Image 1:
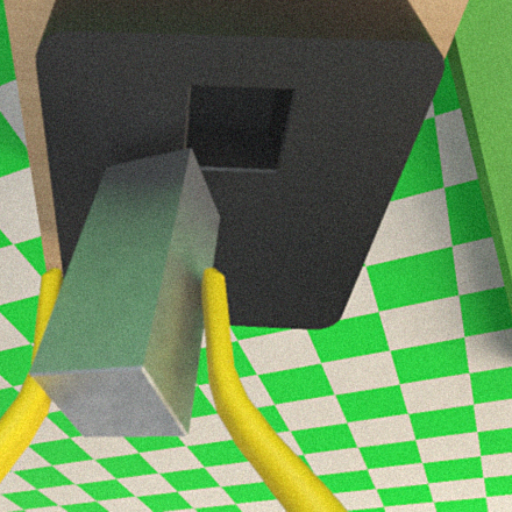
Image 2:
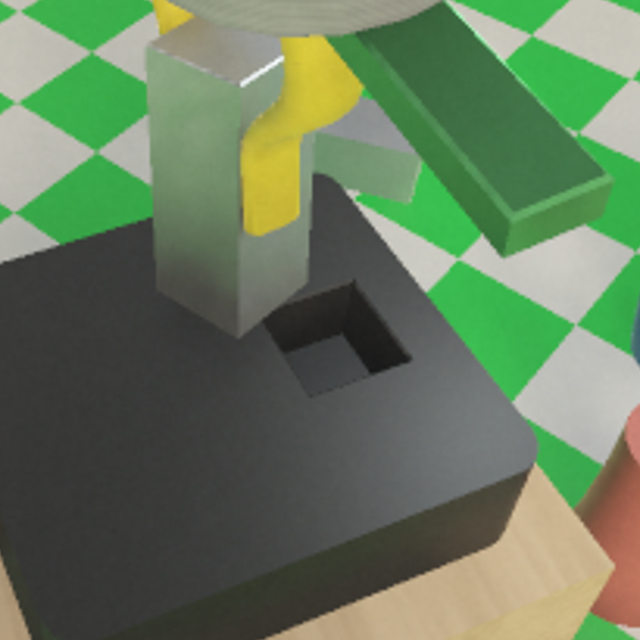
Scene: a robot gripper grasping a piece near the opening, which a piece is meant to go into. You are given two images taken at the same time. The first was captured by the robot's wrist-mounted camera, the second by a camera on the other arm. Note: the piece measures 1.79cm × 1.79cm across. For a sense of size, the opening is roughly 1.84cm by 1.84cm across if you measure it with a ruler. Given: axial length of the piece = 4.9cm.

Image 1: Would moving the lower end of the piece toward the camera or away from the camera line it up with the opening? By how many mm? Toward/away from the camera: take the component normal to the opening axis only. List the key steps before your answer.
Image 1: tip at [164, 191], opening at [235, 131]
Image 2: tip at [231, 287], opening at [332, 335]
Let g be the gap along the axis, d the offset away from image 1's camera, and s the offset to the right in image 1
s ≈ -14.3 mm
In image 1 it looks 9.9 mm out along the axis: 0.58 g + 0.81 d + 0.09 s = 9.9
In image 2 it looks 4.4 mm out along the axis: 0.63 g - 0.53 d - 0.56 s = 4.4
Solving: g = 3.7 mm, d = 11.2 mm
=> Toward, 11.2 mm
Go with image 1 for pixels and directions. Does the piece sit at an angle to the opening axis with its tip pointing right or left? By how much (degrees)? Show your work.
Tip at [164, 191]
30 mm back along its center line: [135, 306]
If it were straight, that would be at [159, 310]
The difference has a component of 24.4 px left
At about 5.99 px/mm, that's 24.4 / 5.99 = 4.1 mm
Its back end leans asin(4.1 / 30) = 8° that way, so its tip points right
=> Right, 8 degrees
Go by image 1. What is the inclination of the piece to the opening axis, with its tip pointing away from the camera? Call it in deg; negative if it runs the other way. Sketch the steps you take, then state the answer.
If it were straight, the piece would be seen about 41° from end-on
It's seen about 41° from end-on
Its back end leans 41 - 41 = 0°
=> 0
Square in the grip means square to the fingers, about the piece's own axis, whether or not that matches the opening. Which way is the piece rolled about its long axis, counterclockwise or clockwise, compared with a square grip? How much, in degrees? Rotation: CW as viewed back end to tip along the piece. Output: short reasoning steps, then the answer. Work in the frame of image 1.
Across its tip, its midline runs from [124, 198] to [206, 183]
Square in the fingers, that would run from [120, 185] to [208, 197]
So it's rolled about 23° counterclockwise
=> Counterclockwise, 23 degrees
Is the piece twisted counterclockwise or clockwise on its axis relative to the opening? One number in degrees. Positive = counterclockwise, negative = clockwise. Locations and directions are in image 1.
+23
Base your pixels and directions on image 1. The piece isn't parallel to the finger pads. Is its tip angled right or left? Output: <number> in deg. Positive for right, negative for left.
+12
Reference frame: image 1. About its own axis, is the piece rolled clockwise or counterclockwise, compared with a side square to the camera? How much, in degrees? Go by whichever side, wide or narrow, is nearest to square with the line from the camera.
Counterclockwise, 32 degrees
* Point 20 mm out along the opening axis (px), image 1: [243, 202]
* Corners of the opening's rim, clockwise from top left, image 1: [190, 87], [294, 91], [276, 171], [184, 167]
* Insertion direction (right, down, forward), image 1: [0.06, -0.71, 0.70]
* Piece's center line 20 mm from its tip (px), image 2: [231, 194]
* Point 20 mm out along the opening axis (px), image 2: [347, 255]
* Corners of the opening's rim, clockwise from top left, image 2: [257, 312], [352, 280], [410, 359], [310, 394]
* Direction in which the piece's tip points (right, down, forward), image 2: [0.07, 0.79, 0.61]
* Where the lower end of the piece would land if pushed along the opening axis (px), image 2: [230, 302]
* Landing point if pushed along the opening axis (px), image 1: [164, 179]
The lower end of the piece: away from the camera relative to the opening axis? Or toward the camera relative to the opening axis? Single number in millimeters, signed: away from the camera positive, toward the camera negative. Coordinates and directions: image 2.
+3.9
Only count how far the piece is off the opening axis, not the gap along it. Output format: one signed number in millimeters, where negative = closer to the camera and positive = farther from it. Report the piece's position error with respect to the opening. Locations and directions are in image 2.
3.9
